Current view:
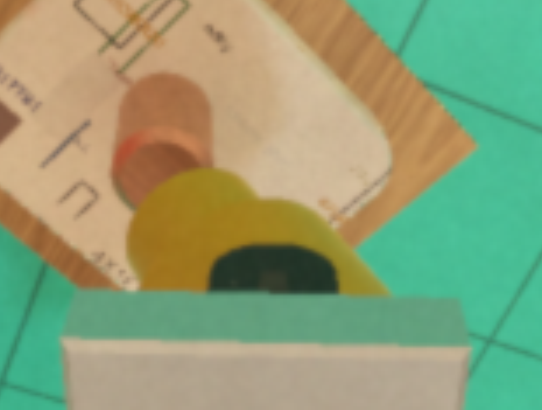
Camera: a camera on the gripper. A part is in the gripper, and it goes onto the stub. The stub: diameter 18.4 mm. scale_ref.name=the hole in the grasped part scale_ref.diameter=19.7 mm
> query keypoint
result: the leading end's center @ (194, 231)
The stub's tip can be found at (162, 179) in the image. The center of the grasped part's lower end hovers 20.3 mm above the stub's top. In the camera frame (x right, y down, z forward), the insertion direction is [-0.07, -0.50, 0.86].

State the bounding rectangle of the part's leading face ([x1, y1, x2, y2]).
[124, 167, 261, 292]
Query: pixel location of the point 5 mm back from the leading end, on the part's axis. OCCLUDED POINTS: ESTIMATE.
(206, 248)
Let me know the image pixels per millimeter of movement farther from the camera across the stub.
5.2
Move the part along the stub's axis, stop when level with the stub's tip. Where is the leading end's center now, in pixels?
(194, 177)
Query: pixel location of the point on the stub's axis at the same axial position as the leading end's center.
(159, 234)
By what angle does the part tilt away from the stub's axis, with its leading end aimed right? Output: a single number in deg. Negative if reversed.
-22
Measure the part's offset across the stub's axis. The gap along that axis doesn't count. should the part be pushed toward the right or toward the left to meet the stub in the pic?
toward the left
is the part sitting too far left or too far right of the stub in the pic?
too far right
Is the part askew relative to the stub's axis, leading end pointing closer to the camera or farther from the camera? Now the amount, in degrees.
5 deg closer
